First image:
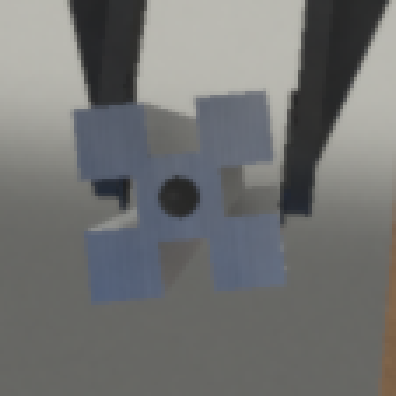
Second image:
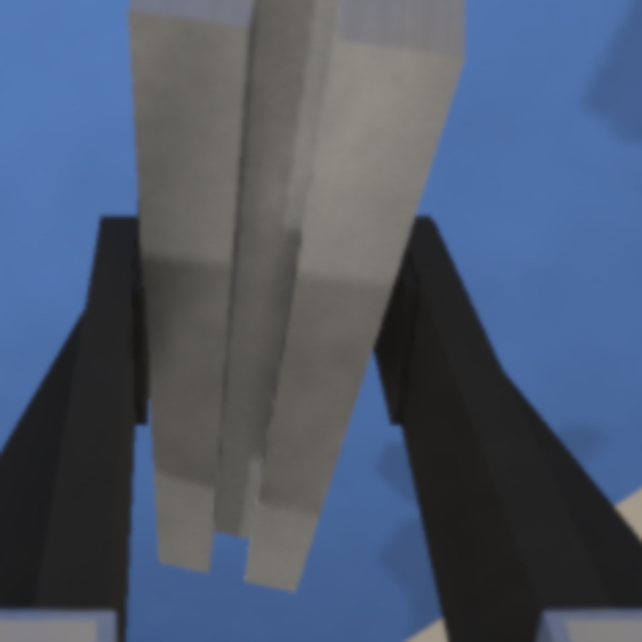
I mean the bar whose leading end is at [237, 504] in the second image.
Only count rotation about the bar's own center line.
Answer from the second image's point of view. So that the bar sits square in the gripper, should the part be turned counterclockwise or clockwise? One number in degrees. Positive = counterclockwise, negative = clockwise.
11
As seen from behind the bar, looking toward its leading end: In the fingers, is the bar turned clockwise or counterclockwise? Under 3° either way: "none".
Clockwise
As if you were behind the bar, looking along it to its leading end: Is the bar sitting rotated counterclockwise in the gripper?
No
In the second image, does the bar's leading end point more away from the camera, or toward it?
Away
